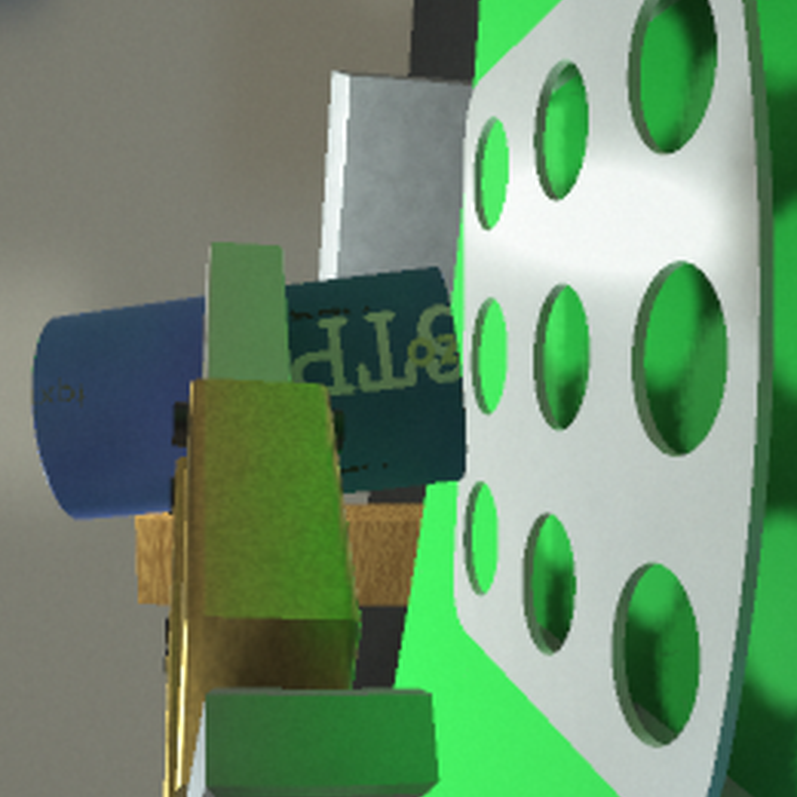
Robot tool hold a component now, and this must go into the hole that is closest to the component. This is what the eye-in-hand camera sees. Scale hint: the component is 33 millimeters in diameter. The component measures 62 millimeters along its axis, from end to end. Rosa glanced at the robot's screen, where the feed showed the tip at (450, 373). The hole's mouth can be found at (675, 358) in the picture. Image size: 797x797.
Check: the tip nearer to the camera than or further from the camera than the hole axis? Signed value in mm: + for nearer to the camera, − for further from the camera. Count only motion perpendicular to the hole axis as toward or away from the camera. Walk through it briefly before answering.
Tip at (450, 373), hole at (675, 358)
Gap along the axis ≈ 41.5 mm
Pushed straight in, it lands at (683, 379)
Its miss has a component of 9.0 px nearer to the camera
Scale that way ≈ 2.92 px/mm
Offset = 9.0 / 2.92 = 3.1 mm
Answer: +3.1
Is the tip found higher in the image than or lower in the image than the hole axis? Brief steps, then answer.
Tip at (450, 373), hole at (675, 358)
Gap along the axis ≈ 41.5 mm
Pushed straight in, it lands at (683, 379)
Its miss has a component of 20.9 px toward the bottom of the picture
Scale that way ≈ 5.93 px/mm
Offset = 20.9 / 5.93 = 3.5 mm
Answer: Lower
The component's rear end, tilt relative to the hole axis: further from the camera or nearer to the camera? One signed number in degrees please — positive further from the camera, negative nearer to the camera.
+10
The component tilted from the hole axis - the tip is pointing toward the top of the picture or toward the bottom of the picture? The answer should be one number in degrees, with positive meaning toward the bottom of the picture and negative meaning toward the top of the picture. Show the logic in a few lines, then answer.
Tip at (450, 373)
50 mm back along its center line: (133, 410)
If it were straight, that would be at (121, 364)
The difference has a component of 47.6 px toward the bottom of the picture
At about 6.5 px/mm, that's 47.6 / 6.5 = 7.3 mm
Its rear end leans asin(7.3 / 50) = 8° that way, so its tip points toward the top of the picture
Answer: -8
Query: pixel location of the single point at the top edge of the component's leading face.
(437, 266)
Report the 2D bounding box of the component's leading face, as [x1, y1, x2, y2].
[434, 266, 468, 479]
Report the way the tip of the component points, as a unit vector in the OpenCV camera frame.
[0.99, -0.12, -0.11]
